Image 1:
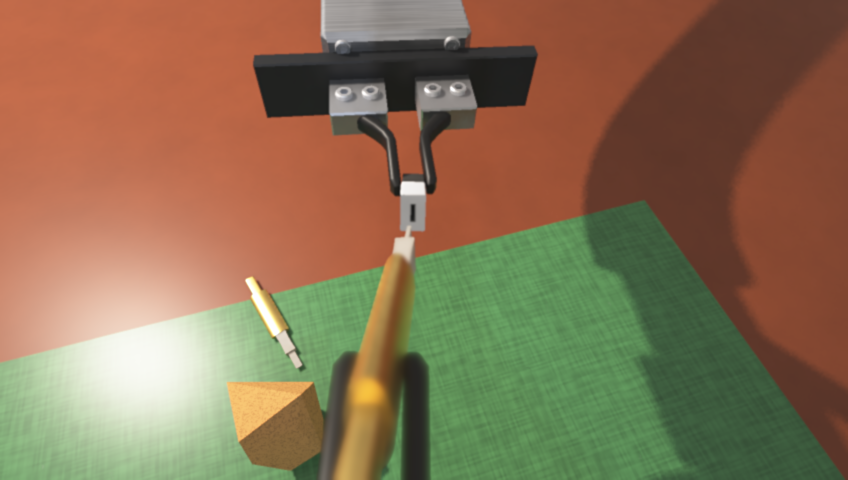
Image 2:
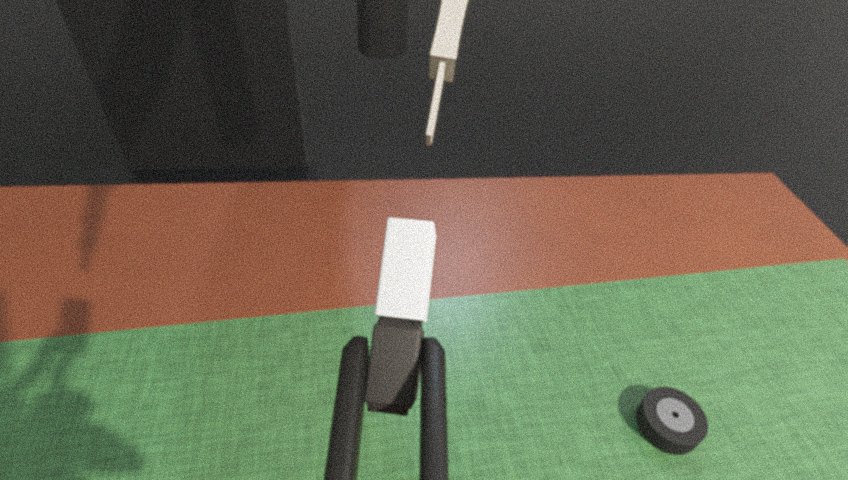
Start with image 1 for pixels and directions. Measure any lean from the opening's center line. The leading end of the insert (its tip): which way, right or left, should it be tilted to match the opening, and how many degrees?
Left, 4°

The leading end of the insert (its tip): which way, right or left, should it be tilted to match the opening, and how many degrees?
Left, 4°

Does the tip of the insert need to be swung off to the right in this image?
No.

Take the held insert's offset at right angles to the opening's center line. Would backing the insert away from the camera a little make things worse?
Yes

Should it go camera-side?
Yes.

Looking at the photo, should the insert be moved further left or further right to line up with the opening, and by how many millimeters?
Further right, 0.7 mm
